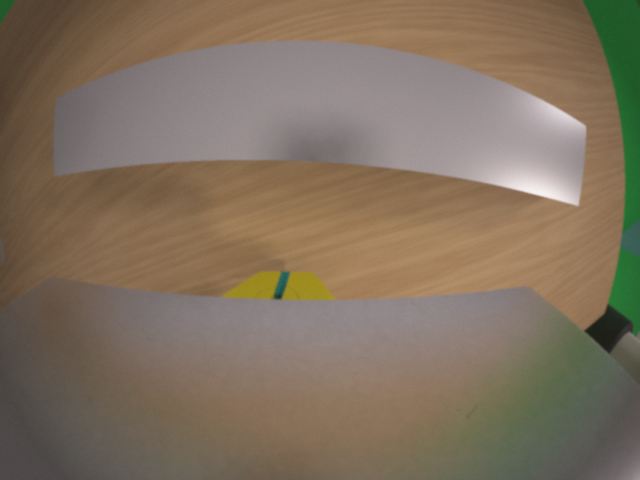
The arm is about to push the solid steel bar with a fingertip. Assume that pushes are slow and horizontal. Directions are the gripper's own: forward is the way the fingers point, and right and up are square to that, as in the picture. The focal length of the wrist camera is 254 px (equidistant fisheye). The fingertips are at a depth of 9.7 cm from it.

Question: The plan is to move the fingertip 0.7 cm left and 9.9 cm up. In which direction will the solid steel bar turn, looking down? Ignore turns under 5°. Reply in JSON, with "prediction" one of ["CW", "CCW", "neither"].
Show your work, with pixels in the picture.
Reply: The push goes from [286, 280] to [263, 21].
In the picture, it goes mostly up.
The center of mass is at [314, 105].
The push's line passes left of the center of mass.
Pushing up, left of the center of mass, turns it clockwise.
Answer: {"prediction": "CW"}

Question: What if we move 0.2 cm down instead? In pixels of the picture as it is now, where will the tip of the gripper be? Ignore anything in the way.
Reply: [287, 284]

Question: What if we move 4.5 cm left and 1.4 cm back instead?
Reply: [168, 293]
